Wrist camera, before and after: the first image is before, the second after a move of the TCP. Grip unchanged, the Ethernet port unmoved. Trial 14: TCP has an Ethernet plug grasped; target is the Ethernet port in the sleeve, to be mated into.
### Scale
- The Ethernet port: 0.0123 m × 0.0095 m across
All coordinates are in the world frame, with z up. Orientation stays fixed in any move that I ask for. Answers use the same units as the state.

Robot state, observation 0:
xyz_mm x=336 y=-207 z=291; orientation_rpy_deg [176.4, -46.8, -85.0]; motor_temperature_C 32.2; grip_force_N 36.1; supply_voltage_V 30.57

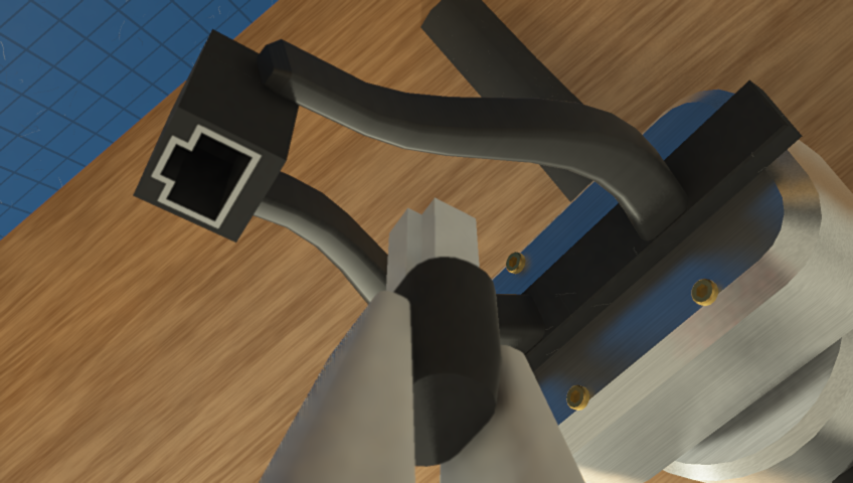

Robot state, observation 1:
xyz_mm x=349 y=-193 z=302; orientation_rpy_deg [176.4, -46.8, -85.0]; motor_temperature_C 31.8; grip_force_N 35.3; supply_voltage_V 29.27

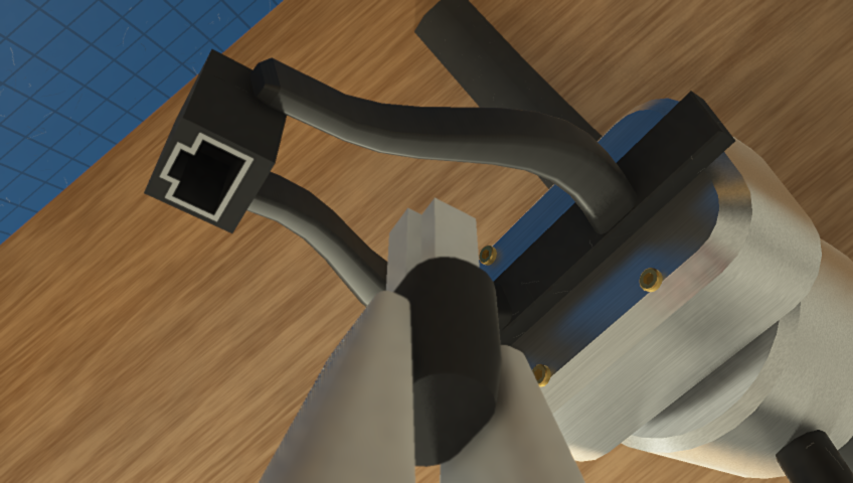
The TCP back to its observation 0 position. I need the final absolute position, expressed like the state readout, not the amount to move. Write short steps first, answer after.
Now at x=349 y=-193 z=302
Move by x=-13 y=-14 z=-11
x: 349 - 13 = 336
y: -193 - 14 = -207
z: 302 - 11 = 291
Final answer: x=336 y=-207 z=291
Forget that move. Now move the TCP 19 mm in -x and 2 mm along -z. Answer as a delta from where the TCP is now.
x=-19 y=0 z=-2
